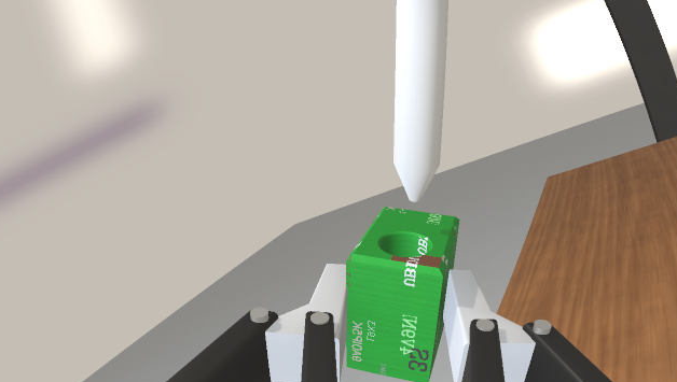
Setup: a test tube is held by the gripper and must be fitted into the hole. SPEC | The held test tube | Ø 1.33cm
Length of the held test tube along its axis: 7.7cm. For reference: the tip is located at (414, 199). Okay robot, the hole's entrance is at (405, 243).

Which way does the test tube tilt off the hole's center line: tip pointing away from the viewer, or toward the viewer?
away
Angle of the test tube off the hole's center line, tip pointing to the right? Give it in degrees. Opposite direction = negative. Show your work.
Tip at (414, 199)
50 mm back along its center line: (421, 28)
If it were straight, that would be at (425, 28)
The difference has a component of 3.5 px to the left
At about 3.79 px/mm, that's 3.5 / 3.79 = 0.9 mm
Its back end leans asin(0.9 / 50) = 1° that way, so its tip points to the right
So: 1
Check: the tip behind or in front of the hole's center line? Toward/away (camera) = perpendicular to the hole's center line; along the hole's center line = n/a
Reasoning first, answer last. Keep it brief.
Tip at (414, 199), hole at (405, 243)
Gap along the axis ≈ 9.6 mm
Pushed straight in, it lands at (412, 228)
Its miss has a component of 15.8 px away from the viewer
Scale that way ≈ 1.51 px/mm
Offset = 15.8 / 1.51 = 10.5 mm
So: behind
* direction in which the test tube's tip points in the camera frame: [0.00, 0.87, 0.49]
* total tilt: 5°
